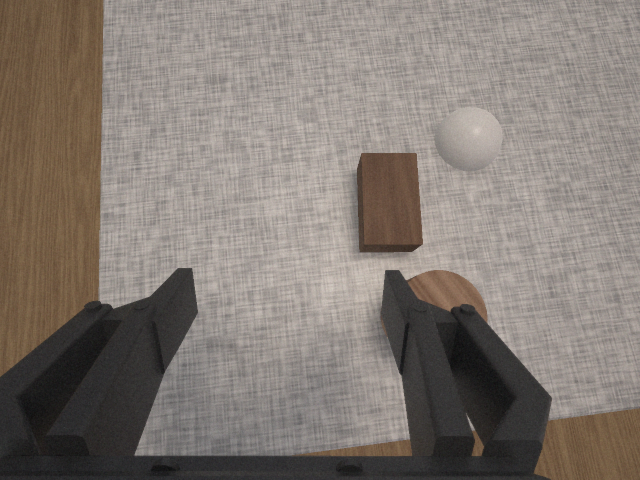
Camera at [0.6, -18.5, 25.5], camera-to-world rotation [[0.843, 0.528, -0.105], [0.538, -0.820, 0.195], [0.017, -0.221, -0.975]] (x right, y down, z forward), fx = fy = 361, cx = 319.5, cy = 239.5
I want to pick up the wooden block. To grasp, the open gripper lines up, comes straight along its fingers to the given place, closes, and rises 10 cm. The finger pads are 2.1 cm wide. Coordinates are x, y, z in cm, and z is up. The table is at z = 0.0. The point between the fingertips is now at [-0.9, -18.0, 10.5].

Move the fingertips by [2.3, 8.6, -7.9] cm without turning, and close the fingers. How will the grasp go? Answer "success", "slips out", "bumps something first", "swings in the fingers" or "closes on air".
success

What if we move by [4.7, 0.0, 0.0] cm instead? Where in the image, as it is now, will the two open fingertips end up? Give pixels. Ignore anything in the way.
[290, 355] and [483, 356]

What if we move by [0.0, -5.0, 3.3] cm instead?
[56, 427] and [318, 428]
